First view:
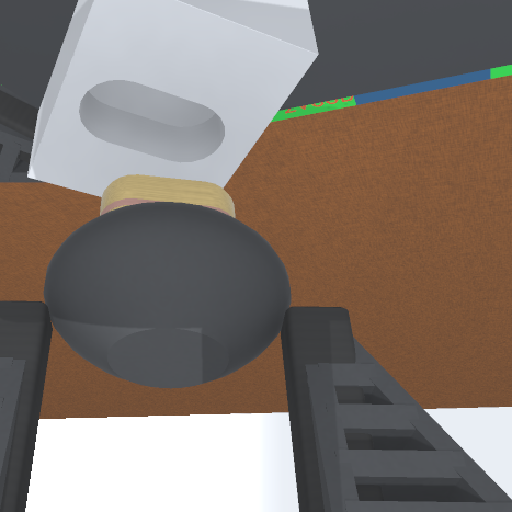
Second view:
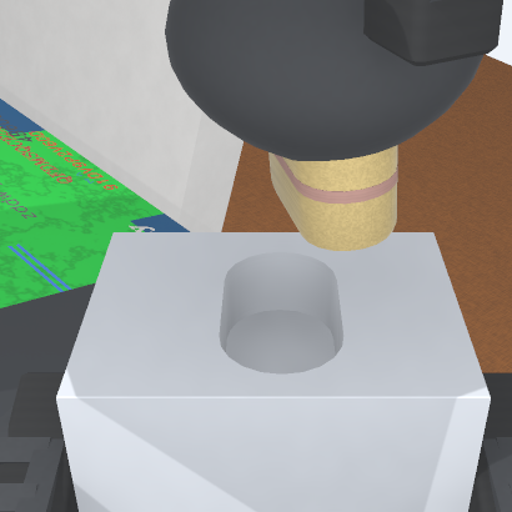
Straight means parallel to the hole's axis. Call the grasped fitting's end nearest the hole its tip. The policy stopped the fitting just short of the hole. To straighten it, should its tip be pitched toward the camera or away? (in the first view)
Its tip should be pitched toward the camera.

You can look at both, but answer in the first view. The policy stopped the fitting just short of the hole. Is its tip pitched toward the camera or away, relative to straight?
Its tip is pitched away from the camera.

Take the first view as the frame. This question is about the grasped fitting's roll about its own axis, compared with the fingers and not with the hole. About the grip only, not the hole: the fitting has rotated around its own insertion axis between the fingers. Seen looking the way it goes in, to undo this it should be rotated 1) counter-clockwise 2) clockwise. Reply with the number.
1

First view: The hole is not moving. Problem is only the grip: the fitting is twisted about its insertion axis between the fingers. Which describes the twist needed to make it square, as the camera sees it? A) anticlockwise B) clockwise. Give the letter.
A

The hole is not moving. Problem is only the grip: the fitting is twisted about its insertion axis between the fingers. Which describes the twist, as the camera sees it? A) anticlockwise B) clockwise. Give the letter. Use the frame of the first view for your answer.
B

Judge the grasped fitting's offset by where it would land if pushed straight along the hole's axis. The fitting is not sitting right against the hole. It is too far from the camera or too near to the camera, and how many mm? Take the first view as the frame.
Too far from the camera, by 7.0 mm.

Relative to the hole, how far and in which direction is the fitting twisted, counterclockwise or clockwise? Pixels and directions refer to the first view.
It's twisted 14.9° counterclockwise.

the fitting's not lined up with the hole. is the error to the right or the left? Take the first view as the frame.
to the right
